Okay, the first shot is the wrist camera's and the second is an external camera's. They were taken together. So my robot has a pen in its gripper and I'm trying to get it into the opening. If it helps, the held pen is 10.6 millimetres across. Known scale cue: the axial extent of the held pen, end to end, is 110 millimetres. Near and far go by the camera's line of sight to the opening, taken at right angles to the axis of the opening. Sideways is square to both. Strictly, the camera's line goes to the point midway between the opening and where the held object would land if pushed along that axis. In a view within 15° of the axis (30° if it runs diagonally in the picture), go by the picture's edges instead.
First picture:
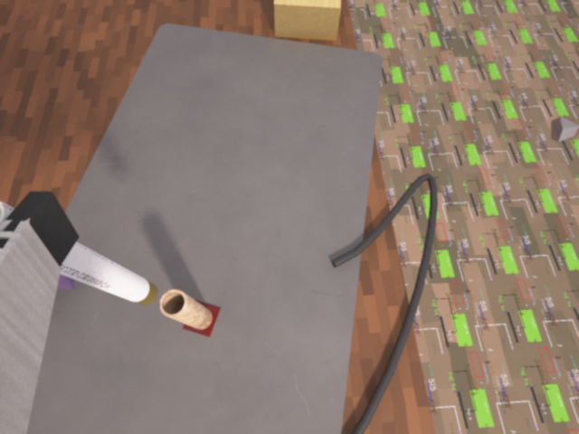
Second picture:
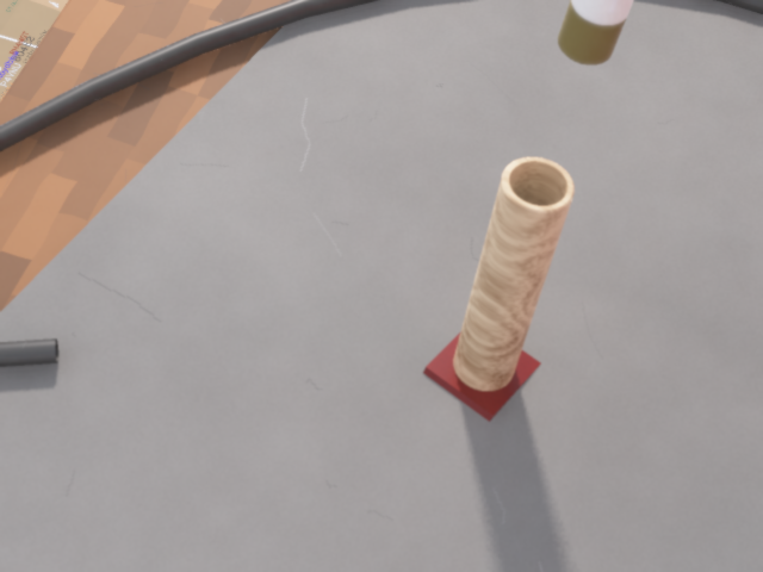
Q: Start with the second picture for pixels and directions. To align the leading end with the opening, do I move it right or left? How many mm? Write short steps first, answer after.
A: Leading end at (583, 48), opening at (538, 183)
Gap along the axis ≈ 36.9 mm
Pushed straight in, it lands at (544, 178)
Its miss has a component of 4.3 px right
Scale that way ≈ 4.79 px/mm
Offset = 4.3 / 4.79 = 0.9 mm
Answer: Left, 0.9 mm
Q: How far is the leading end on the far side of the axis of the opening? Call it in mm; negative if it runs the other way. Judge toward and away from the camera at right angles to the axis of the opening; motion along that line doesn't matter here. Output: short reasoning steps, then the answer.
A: The second picture: leading end at (583, 48), opening at (538, 183)
The first picture: leading end at (147, 294), opening at (173, 302)
Let g be the gap along the axis, d the offset away from the second picture's camera, and s the offset to the right in the second picture
s ≈ 0.9 mm
In the second picture it looks 26.6 mm out along the axis: 0.68 g + 0.73 d = 26.6
In the first picture it looks 12.1 mm out along the axis: 0.33 g - 0.51 d + 0.79 s = 12.1
Solving: g = 37.2 mm, d = 1.8 mm
Answer: +1.8
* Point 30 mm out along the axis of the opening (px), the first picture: (154, 292)
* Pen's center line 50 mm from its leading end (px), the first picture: (87, 266)
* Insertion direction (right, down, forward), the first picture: [0.01, 0.37, 0.93]
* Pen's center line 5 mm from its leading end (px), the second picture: (591, 29)
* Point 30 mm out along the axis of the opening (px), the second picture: (569, 80)
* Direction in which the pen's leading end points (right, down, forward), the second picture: [-0.15, 0.58, 0.80]
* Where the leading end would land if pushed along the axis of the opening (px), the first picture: (171, 306)
